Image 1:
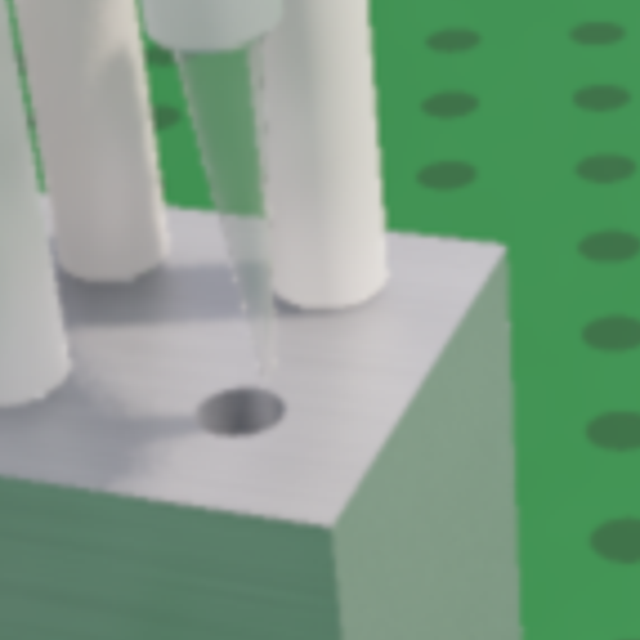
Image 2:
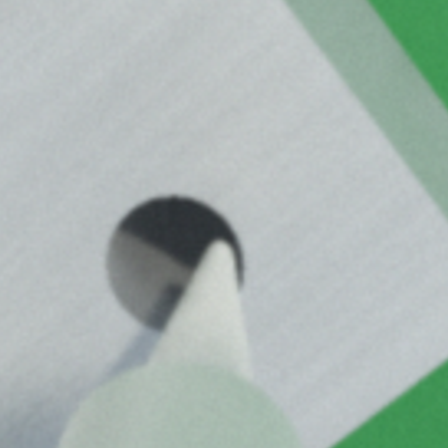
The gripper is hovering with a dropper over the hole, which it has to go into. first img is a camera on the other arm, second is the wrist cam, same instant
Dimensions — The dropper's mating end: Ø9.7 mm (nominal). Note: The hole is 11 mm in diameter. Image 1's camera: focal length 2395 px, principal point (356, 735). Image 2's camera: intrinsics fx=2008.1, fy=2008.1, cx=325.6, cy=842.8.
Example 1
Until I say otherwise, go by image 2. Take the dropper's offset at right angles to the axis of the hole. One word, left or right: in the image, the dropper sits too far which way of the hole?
right

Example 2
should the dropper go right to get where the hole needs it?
no

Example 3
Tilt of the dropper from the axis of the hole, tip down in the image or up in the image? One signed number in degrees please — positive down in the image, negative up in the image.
-2

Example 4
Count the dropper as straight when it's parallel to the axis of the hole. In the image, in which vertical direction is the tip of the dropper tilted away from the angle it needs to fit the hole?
Up

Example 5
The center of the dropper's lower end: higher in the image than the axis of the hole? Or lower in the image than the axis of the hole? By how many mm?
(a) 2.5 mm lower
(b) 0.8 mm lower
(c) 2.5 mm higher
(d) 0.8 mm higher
c
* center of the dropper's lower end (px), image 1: (268, 373)
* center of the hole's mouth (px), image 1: (240, 412)
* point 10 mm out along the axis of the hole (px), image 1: (231, 339)
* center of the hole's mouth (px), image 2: (175, 265)
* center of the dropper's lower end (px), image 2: (219, 255)
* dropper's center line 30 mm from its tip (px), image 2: (196, 397)
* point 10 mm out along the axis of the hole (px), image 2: (166, 301)
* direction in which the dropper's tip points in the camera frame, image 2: [0.00, -0.54, 0.84]
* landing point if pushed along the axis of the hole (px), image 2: (222, 234)
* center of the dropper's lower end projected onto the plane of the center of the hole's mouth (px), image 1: (273, 418)

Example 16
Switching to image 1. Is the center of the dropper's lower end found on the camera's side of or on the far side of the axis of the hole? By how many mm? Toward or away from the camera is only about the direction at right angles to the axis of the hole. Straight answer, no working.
camera's side, 2.3 mm

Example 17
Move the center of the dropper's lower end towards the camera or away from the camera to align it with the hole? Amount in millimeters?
away, 2.3 mm
